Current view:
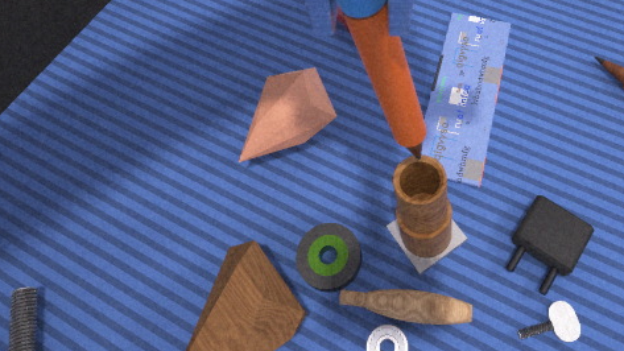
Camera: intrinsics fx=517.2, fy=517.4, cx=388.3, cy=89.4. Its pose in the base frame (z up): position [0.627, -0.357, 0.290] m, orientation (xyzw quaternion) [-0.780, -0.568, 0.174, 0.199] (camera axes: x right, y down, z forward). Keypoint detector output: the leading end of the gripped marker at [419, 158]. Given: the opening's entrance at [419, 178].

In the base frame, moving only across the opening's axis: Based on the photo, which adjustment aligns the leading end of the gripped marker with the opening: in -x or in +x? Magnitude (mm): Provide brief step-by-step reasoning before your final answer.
Move right ≈ -0.9 mm, along [0.21, 0.98, 0.05]
Move away from the camera ≈ -5.0 mm, along [-0.97, 0.22, -0.09]
x: -0.9 × 0.21 + -5.0 × -0.97 = 4.7 mm
Answer: +x, 4.7 mm

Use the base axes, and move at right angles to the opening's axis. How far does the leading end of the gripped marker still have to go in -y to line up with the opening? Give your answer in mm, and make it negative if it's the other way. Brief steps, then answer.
Move right ≈ -0.9 mm, along [0.21, 0.98, 0.05]
Move away from the camera ≈ -5.0 mm, along [-0.97, 0.22, -0.09]
y: -0.9 × 0.98 + -5.0 × 0.22 = -2.0 mm
Answer: 2.0

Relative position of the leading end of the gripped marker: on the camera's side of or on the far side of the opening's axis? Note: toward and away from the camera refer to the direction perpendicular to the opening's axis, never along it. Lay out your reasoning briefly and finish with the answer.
Leading end at [419, 158], opening at [419, 178]
Gap along the axis ≈ 9.6 mm
Pushed straight in, it lands at [420, 168]
Its miss has a component of 10.2 px away from the camera
Scale that way ≈ 2.02 px/mm
Offset = 10.2 / 2.02 = 5.0 mm
Answer: Far side

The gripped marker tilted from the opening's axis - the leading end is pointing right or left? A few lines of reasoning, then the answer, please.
Leading end at [419, 158]
50 mm back along its center line: [398, 100]
If it were straight, that would be at [411, 93]
The difference has a component of 13.6 px left
At about 2.78 px/mm, that's 13.6 / 2.78 = 4.9 mm
Its back end leans asin(4.9 / 50) = 6° that way, so its leading end points right
Answer: Right

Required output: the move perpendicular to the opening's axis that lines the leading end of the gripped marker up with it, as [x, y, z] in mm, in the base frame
[4.7, -2.0, 0.4]

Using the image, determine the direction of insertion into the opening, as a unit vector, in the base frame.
[0.10, 0.03, -0.99]

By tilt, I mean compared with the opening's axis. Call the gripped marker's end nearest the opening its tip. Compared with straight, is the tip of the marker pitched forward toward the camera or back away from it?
The tip is pitched back away from the camera.

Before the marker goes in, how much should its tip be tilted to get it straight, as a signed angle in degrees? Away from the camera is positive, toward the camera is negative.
-2°

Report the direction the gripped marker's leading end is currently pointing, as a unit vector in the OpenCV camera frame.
[0.20, 0.53, 0.83]

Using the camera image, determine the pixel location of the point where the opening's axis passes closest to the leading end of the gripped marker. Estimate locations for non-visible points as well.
[418, 168]
